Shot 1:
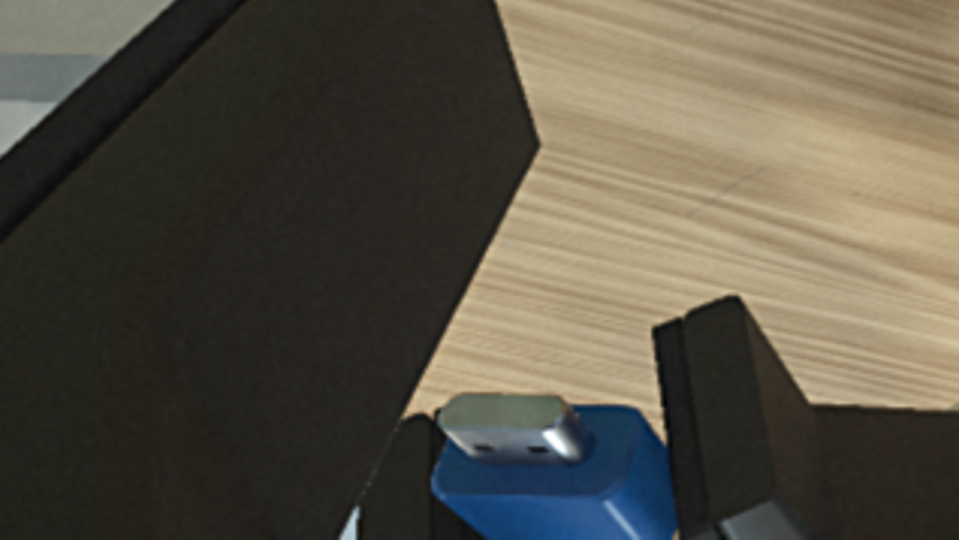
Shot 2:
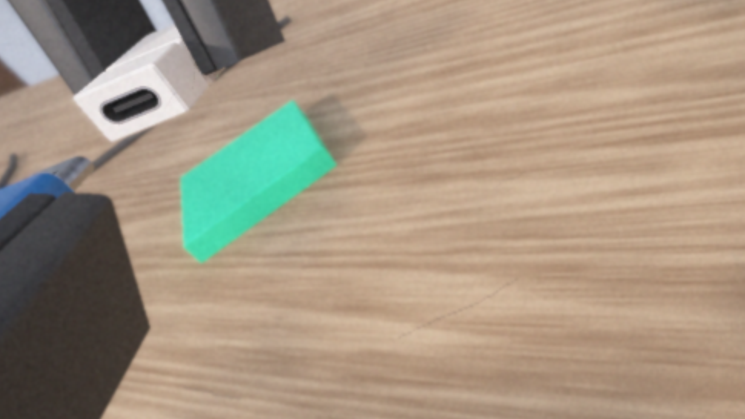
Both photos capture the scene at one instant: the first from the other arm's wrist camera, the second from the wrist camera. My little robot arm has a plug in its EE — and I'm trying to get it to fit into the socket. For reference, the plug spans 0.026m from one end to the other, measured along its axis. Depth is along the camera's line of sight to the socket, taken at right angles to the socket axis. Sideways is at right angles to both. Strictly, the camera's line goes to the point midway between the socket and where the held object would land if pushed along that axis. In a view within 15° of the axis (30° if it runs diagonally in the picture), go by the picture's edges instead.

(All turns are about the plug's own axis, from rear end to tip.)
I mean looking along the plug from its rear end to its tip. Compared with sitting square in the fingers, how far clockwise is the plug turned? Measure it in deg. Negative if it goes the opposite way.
-25
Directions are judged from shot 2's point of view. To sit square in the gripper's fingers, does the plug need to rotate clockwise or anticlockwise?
Clockwise
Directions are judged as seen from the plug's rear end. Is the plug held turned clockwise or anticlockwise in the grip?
Anticlockwise
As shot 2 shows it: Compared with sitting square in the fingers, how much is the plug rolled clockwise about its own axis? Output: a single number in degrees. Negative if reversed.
-25
